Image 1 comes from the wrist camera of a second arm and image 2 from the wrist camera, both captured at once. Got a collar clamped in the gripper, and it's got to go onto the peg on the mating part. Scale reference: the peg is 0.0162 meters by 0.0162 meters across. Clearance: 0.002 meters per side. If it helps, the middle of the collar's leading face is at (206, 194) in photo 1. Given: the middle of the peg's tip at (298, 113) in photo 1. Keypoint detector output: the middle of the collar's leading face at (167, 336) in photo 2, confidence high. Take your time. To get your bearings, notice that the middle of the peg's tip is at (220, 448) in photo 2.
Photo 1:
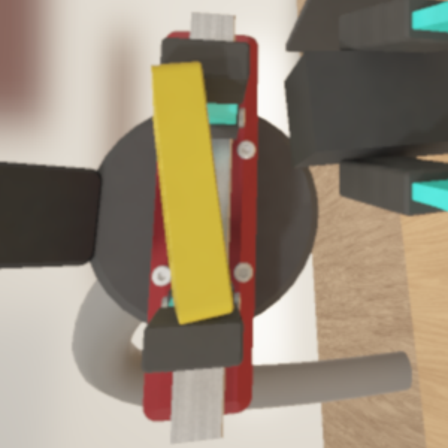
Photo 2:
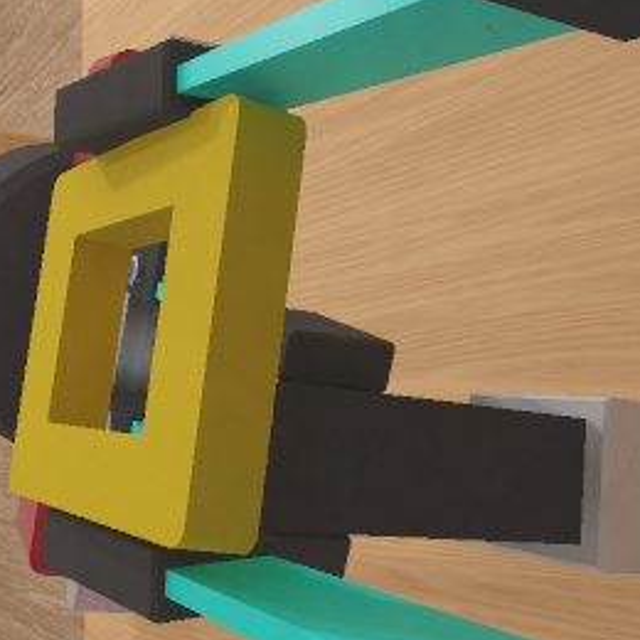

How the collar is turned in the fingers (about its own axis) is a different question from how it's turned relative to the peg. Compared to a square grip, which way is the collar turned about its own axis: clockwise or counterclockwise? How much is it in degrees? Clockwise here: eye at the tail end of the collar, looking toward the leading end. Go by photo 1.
2.9° counterclockwise

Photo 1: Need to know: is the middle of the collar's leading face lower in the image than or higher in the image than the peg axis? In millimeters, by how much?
12.5 mm lower

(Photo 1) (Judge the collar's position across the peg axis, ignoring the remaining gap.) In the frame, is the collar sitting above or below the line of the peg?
Below

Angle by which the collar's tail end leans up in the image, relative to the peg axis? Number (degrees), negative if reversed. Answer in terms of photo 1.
-3.2

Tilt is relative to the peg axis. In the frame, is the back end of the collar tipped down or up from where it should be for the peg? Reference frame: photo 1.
down

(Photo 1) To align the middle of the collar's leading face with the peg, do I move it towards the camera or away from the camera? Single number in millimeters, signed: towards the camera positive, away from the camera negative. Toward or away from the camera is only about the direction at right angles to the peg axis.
8.9

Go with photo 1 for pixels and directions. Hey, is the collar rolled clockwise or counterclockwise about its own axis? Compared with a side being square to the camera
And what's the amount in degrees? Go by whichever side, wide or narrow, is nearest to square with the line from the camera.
5.7° counterclockwise
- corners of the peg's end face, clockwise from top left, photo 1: (304, 51), (316, 151), (292, 168), (283, 81)
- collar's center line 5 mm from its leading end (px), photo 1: (176, 198)
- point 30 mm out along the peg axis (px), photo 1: (101, 123)
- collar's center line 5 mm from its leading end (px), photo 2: (122, 327)
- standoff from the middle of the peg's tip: 14.8 mm
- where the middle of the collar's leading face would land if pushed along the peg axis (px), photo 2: (287, 353)
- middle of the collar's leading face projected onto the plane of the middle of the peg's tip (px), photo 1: (290, 185)
